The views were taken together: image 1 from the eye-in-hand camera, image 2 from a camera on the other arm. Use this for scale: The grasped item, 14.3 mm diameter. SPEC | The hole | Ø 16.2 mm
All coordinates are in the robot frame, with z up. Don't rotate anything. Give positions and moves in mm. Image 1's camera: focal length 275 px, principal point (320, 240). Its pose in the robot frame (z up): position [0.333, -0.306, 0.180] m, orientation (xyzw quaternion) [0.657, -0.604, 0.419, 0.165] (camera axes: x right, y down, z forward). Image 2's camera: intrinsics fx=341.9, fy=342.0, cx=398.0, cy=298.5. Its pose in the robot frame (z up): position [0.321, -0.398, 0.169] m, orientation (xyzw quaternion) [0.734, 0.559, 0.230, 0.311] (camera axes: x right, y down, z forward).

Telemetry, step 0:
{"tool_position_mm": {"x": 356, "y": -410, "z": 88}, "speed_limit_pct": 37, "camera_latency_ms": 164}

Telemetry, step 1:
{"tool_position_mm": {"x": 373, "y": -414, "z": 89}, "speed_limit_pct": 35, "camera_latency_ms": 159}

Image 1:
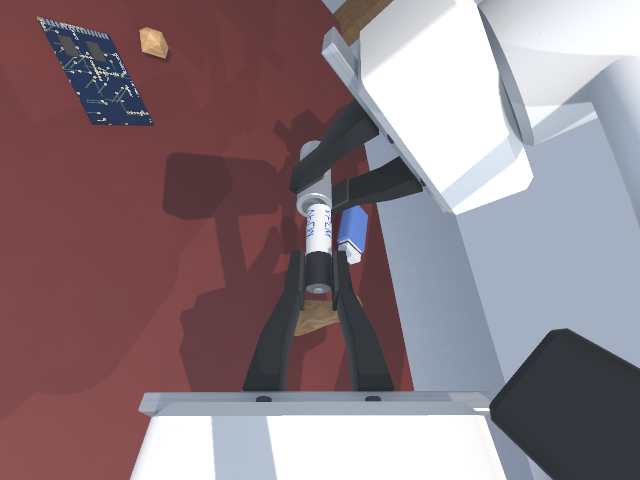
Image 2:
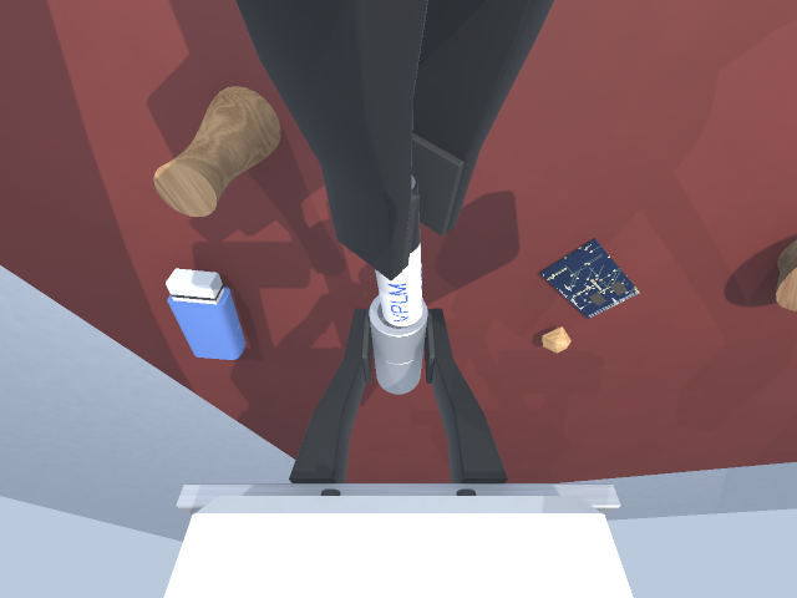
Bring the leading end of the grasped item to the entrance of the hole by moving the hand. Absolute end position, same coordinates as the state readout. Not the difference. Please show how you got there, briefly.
Now at {"x": 373, "y": -414, "z": 89}
Move by {"x": 6, "y": -3, "z": -7}
x: 373 + 6 = 379
y: -414 - 3 = -417
z: 89 - 7 = 82
Answer: {"x": 379, "y": -417, "z": 82}
